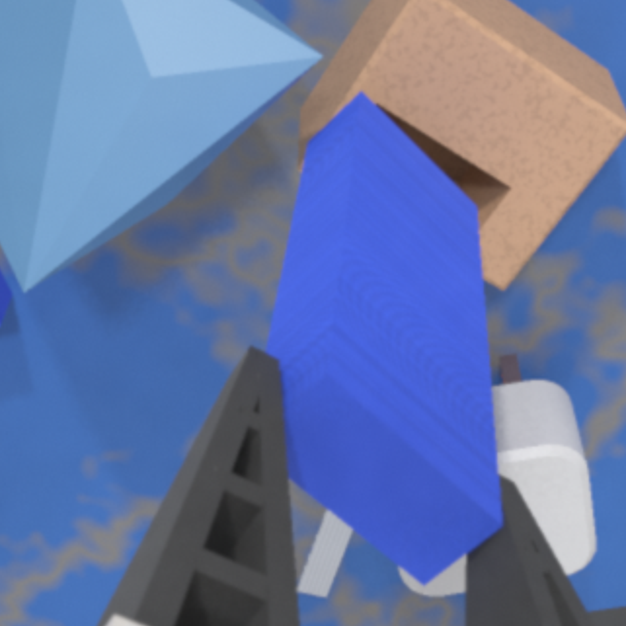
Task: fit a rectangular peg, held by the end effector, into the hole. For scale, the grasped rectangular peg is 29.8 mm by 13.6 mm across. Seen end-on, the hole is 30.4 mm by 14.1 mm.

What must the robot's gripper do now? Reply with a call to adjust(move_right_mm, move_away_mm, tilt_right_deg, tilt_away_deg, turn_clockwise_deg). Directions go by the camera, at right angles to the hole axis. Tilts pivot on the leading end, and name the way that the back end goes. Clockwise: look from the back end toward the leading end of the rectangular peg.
adjust(5.6, 3.6, 3, 3, -12)

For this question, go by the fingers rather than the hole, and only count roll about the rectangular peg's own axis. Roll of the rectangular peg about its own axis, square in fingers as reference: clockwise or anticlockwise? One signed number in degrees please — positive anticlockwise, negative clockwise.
-12
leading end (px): [393, 174]
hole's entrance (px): [424, 176]
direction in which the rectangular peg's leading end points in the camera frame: [-0.04, -0.55, 0.83]
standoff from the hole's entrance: 0.006 m
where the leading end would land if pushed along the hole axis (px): [392, 160]
